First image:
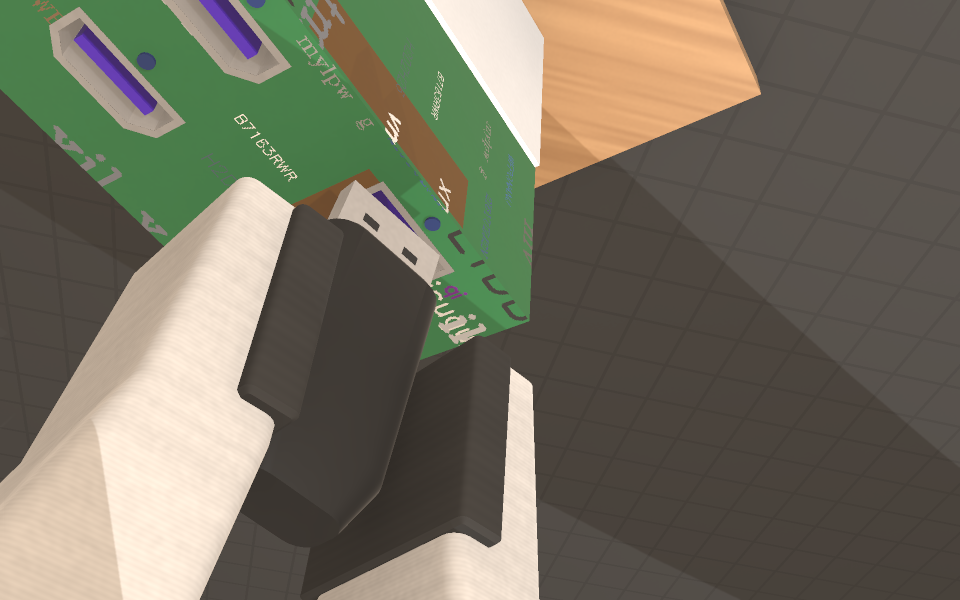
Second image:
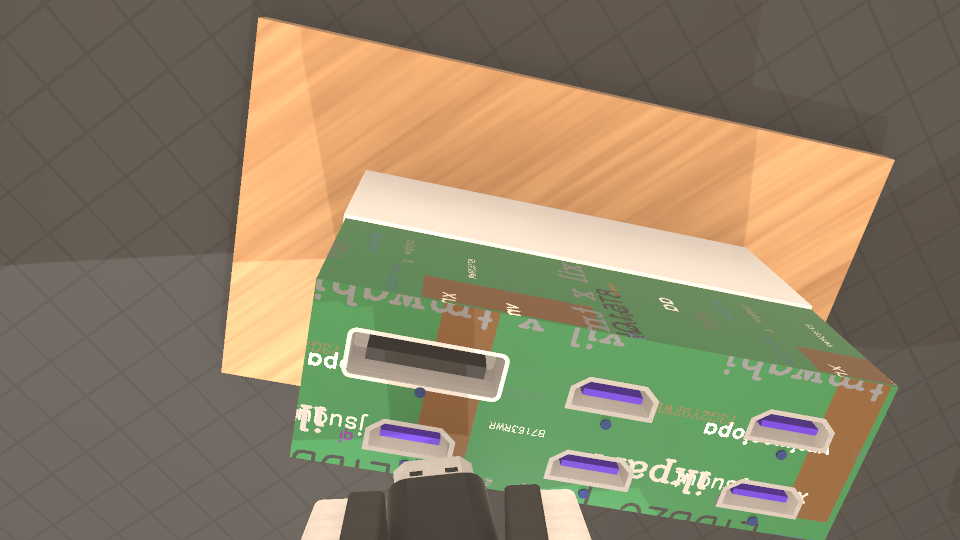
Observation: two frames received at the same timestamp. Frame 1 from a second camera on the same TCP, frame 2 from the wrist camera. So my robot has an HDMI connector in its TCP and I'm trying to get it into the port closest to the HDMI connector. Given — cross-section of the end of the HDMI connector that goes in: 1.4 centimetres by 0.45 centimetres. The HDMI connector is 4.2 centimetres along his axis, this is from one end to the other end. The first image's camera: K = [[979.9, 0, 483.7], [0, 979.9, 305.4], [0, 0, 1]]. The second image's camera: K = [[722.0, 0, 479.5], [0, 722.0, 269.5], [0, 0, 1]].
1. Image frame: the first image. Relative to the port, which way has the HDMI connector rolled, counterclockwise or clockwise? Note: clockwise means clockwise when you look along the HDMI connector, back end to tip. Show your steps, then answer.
Across its tip, its midline runs from [343, 188] to [427, 262]
Matched to the port, that would run from [354, 182] to [417, 267]
So it's rolled about 14° counterclockwise
Answer: counterclockwise
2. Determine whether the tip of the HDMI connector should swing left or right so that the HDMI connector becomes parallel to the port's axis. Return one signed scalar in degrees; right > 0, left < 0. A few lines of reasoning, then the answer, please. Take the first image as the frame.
Tip at [386, 226]
30 mm back along its center line: [314, 410]
If it were straight, that would be at [347, 422]
The difference has a component of 34.2 px left
At about 10.22 px/mm, that's 34.2 / 10.22 = 3.3 mm
Its back end leans asin(3.3 / 30) = 6° that way, so its tip points right
Answer: -6
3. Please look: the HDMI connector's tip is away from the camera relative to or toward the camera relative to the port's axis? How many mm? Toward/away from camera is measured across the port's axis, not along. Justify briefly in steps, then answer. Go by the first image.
The first image: tip at [386, 226], port at [396, 237]
The second image: tip at [432, 468], port at [409, 439]
Let g be the gap along the axis, d the offset away from the first image's camera, and s the offset to the right in the first image
s ≈ -1.5 mm
In the first image it looks -1.1 mm out along the axis: 0.67 g + 0.75 d + 0.01 s = -1.1
In the second image it looks 4.7 mm out along the axis: 0.57 g - 0.61 d + 0.55 s = 4.7
Solving: g = 4.2 mm, d = -5.2 mm
Answer: toward, 5.2 mm
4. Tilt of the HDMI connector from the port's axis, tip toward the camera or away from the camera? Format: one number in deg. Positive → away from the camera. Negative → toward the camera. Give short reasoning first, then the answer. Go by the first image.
If it were straight, the HDMI connector would be seen about 41° from end-on
It's seen about 40° from end-on
Its back end leans 41 - 40 = 1° toward the camera, so its tip points away from the camera
Answer: 1
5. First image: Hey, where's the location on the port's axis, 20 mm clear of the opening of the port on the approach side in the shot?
[375, 353]
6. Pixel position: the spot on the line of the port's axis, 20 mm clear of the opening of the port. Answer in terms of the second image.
[402, 513]
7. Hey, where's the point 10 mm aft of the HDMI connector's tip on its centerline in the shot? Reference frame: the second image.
[437, 503]
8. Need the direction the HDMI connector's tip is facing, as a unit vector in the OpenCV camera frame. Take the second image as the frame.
[-0.14, -0.31, 0.94]
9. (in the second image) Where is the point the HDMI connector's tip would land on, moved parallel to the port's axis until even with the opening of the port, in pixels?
[433, 455]
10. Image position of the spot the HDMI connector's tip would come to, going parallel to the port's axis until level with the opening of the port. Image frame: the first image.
[391, 204]
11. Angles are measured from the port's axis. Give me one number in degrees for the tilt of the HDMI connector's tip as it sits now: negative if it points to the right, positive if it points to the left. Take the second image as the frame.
+6°
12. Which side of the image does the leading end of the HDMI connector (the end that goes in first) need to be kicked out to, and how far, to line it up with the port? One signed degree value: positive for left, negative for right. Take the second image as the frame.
-6°
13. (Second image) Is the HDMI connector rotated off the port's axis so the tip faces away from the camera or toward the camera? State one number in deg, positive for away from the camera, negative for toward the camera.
3
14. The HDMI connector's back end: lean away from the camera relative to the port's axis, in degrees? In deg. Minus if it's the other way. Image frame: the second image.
-3
